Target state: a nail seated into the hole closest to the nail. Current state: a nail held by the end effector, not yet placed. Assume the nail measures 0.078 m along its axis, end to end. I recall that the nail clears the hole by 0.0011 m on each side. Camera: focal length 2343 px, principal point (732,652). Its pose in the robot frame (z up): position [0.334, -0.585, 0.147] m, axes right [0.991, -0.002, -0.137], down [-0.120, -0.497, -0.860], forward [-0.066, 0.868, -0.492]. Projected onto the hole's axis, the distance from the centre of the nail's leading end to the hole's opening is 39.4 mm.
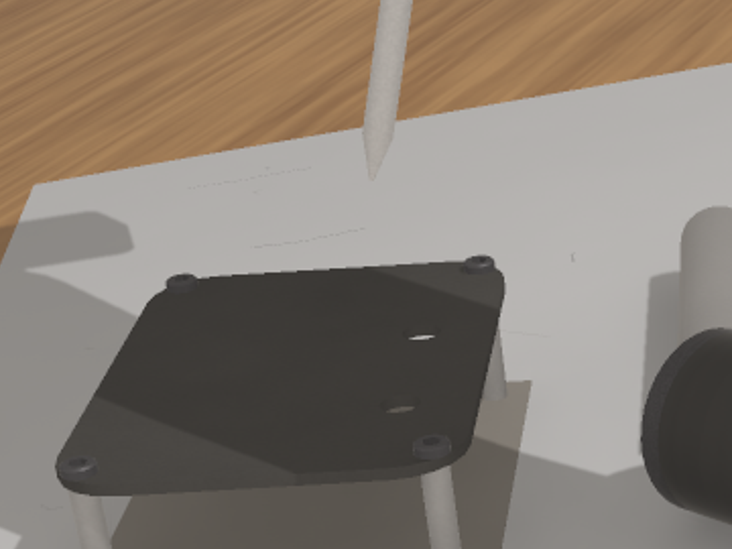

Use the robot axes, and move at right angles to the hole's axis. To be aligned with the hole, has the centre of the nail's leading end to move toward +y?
no
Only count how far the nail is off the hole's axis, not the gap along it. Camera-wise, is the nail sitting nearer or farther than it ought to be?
farther
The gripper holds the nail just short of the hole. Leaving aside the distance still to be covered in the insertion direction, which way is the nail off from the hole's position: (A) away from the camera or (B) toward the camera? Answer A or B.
A
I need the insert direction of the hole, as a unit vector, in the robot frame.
[-0.07, 0.00, -1.00]
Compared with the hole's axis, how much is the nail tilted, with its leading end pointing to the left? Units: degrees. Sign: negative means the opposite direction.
+15.7
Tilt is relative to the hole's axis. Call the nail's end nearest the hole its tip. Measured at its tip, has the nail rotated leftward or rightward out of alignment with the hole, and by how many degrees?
Leftward, 15.7°
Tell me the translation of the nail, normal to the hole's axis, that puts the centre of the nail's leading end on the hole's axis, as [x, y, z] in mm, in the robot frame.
[-0.3, -2.0, 0.0]
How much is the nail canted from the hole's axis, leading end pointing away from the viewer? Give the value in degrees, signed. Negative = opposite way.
-0.3
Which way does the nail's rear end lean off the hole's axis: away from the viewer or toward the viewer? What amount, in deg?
0.3 degrees away
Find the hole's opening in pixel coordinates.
(400,403)
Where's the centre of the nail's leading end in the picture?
(371,180)
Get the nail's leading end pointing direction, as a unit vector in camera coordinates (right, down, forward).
[-0.20, 0.87, 0.44]
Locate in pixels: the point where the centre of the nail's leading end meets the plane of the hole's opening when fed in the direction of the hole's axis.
(403,399)
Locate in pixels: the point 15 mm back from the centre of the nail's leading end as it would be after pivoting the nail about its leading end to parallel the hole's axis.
(358,90)
